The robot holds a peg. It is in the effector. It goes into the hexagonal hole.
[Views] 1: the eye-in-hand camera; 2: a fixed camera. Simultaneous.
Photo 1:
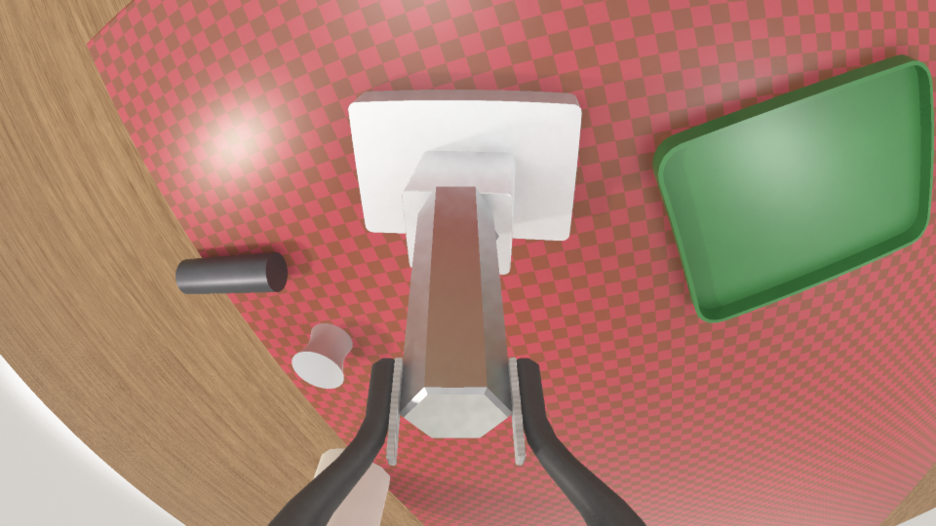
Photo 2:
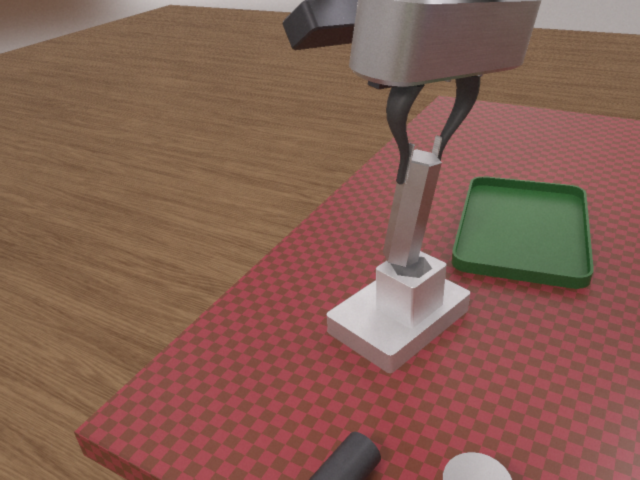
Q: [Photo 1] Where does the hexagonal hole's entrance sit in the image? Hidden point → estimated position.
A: [457, 234]
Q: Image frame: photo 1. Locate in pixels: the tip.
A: [455, 212]
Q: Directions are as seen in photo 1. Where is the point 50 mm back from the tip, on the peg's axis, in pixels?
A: [455, 308]
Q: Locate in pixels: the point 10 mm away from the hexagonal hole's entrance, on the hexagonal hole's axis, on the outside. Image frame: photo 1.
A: [454, 248]
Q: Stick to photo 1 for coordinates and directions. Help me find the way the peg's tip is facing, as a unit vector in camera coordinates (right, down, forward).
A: [-0.02, -0.66, 0.75]
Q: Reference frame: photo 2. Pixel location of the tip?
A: [399, 257]
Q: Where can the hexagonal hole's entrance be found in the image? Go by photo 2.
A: [411, 265]
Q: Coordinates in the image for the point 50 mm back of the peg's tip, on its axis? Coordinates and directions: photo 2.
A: [412, 202]
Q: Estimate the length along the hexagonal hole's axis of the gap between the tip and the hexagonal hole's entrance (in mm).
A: 2.3 mm
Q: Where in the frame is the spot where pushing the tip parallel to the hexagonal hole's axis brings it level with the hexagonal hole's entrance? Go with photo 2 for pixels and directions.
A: [399, 260]
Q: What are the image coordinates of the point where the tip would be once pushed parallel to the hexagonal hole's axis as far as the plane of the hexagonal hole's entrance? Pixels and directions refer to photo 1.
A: [456, 209]
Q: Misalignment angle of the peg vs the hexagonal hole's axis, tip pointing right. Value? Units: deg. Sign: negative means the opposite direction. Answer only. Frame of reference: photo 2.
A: -9
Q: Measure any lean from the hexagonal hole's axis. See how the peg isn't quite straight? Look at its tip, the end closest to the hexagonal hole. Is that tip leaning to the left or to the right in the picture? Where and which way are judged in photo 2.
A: Left
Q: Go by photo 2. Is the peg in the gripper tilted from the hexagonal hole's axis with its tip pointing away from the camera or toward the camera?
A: Toward
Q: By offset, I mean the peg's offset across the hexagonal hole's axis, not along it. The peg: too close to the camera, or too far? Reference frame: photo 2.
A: Too far
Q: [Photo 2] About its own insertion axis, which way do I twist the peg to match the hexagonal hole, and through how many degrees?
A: Counterclockwise, through 3 degrees.
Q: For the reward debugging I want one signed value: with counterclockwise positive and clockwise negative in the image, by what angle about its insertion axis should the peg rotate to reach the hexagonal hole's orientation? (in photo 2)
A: 3°
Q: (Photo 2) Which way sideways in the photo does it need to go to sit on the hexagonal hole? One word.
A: right
